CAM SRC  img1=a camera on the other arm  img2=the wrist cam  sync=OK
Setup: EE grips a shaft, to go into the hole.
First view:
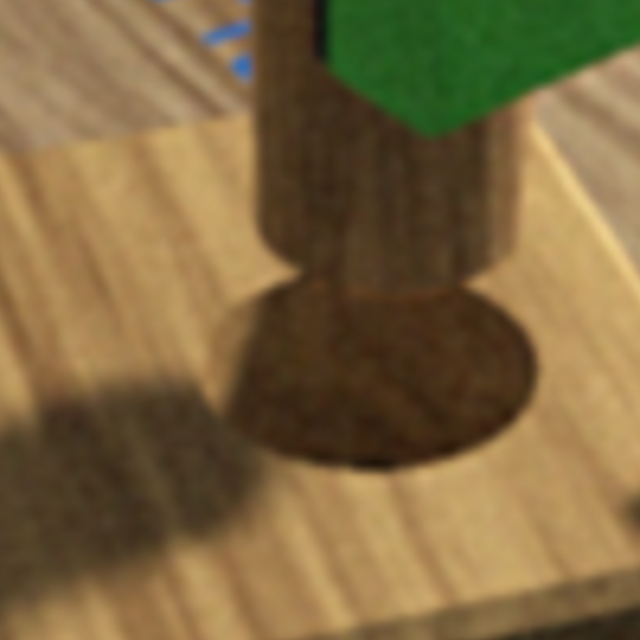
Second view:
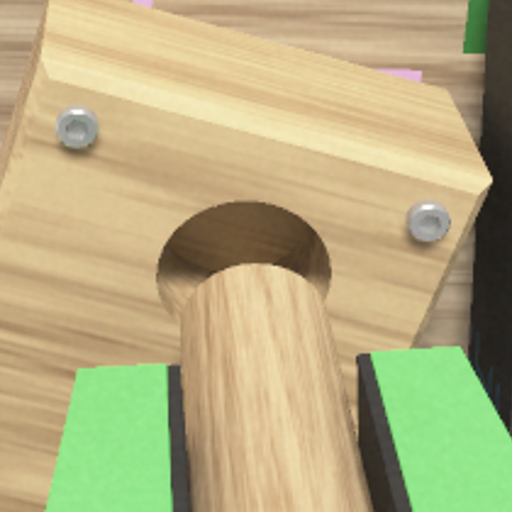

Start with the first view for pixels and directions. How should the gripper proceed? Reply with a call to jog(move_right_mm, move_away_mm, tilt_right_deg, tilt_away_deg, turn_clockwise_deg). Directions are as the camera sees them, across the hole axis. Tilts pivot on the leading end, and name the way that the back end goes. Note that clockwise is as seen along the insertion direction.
jog(-1.0, -0.4, 0, 0, 0)
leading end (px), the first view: (390, 237)
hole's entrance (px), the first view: (369, 365)
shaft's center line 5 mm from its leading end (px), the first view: (391, 159)
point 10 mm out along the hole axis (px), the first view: (371, 214)
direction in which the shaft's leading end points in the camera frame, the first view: [-0.04, 0.82, 0.57]
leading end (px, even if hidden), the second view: (253, 316)
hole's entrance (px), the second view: (243, 276)
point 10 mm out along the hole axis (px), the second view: (252, 336)
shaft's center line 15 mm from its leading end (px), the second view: (267, 421)
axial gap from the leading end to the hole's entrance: 8.2 mm
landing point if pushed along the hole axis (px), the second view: (246, 268)
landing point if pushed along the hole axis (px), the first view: (388, 360)
